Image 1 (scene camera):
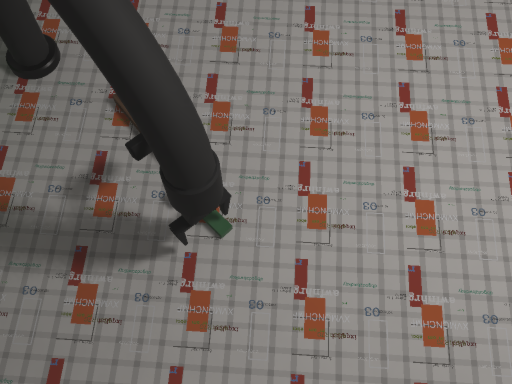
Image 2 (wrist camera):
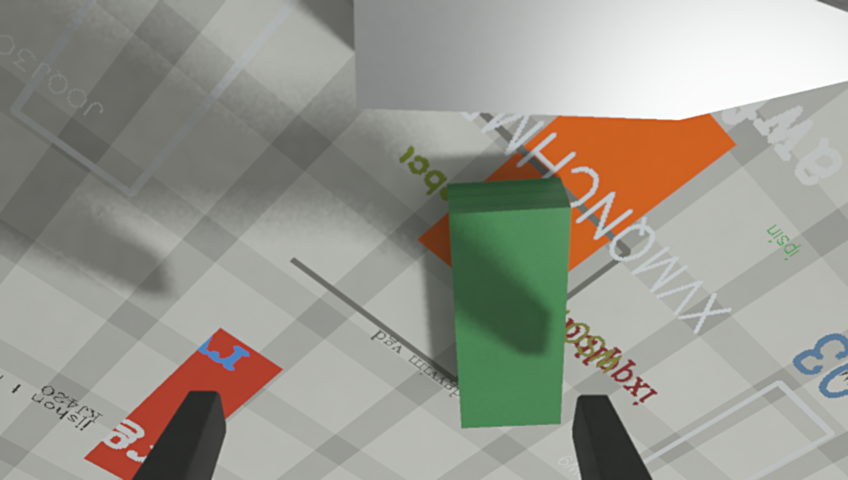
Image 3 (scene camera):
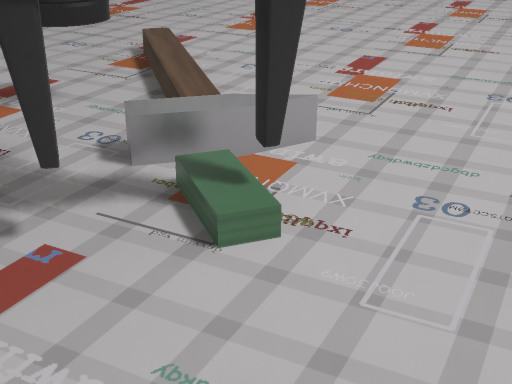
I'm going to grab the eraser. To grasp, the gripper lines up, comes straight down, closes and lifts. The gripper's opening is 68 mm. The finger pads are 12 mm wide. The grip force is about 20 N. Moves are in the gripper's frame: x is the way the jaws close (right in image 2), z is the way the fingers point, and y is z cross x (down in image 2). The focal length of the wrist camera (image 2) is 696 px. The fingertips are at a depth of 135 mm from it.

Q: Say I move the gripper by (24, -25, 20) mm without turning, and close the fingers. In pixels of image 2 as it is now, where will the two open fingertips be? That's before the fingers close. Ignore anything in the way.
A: (350, 248) and (692, 251)

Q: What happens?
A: It's held firmly, and lifts cleanly.

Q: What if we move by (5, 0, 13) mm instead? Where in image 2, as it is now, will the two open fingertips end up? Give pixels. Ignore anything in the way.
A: (265, 363) and (588, 366)
